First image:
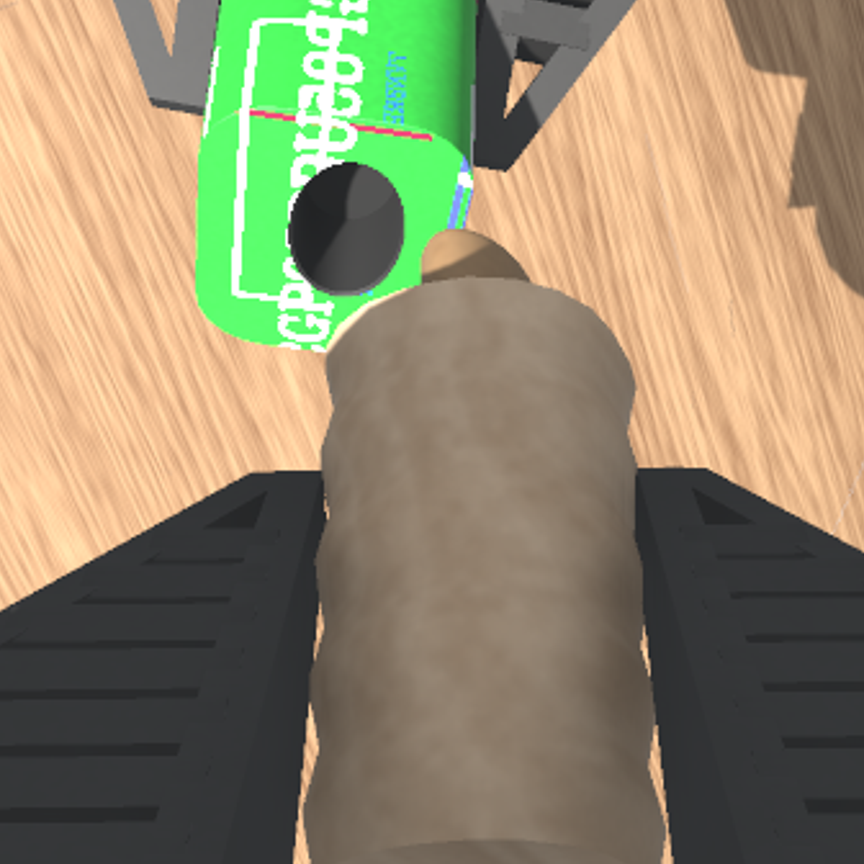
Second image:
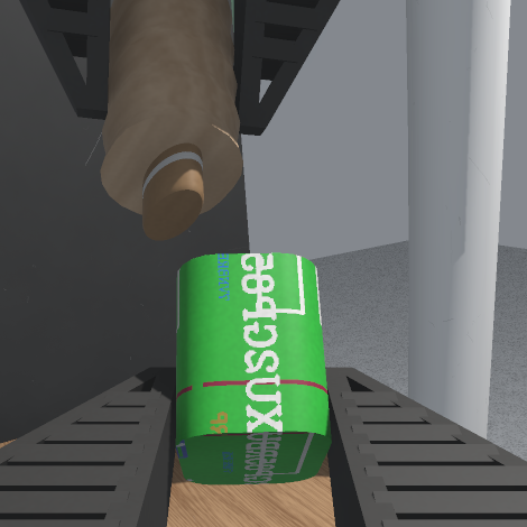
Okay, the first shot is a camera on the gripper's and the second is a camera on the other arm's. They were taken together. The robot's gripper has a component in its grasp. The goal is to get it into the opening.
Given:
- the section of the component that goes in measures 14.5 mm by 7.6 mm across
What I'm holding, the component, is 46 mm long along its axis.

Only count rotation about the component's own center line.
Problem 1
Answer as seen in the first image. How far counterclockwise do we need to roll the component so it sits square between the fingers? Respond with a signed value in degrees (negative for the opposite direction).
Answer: -22

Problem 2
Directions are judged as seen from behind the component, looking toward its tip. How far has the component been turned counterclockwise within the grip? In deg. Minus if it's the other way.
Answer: 22

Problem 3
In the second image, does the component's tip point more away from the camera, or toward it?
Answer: toward
